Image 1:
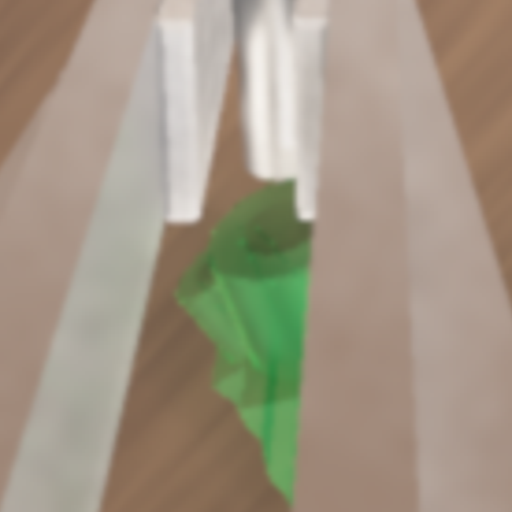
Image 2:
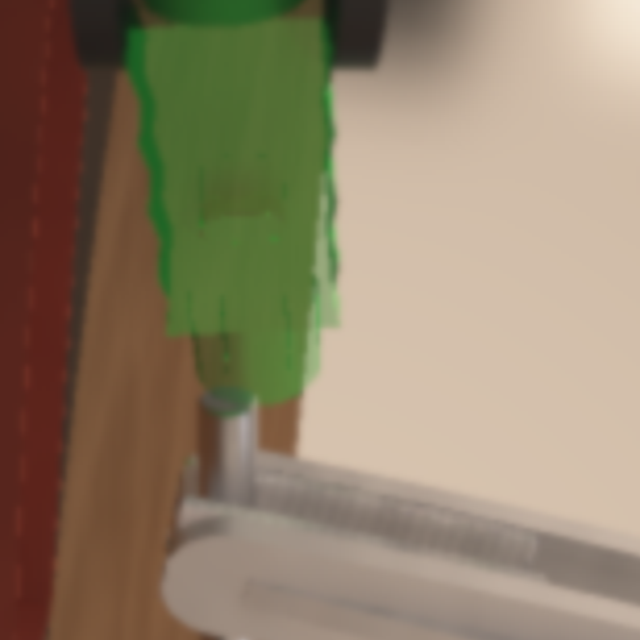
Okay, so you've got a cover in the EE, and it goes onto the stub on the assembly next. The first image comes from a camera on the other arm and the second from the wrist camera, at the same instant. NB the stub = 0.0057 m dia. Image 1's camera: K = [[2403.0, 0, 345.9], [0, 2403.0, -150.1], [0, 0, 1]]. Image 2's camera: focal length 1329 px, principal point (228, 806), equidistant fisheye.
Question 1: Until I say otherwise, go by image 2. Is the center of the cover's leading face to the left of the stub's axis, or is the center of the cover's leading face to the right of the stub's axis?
right
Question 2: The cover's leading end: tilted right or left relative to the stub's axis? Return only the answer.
right
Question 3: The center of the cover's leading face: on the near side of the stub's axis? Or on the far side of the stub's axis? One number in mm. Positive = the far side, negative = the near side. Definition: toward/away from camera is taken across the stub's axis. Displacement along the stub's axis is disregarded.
-0.1
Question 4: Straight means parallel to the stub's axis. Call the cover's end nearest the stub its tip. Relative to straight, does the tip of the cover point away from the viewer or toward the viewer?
away
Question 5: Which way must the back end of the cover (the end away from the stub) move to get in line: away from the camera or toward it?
Away from the camera
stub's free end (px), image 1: (281, 161)
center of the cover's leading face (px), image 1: (282, 227)
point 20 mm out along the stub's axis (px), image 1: (293, 385)
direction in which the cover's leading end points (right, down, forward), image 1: [-0.30, -0.83, -0.46]
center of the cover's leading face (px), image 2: (258, 365)
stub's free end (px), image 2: (227, 398)
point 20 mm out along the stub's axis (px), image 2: (227, 201)
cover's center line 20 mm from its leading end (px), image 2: (244, 191)
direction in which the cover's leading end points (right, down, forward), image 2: [0.07, 0.47, 0.88]
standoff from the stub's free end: 3.7 mm
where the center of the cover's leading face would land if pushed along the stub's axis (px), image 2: (257, 399)
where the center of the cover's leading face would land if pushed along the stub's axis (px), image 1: (279, 184)
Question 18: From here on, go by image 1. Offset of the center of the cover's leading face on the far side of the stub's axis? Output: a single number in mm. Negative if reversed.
-2.8
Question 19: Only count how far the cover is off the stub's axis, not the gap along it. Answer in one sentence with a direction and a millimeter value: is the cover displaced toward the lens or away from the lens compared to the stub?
It is displaced 2.8 mm toward the lens.
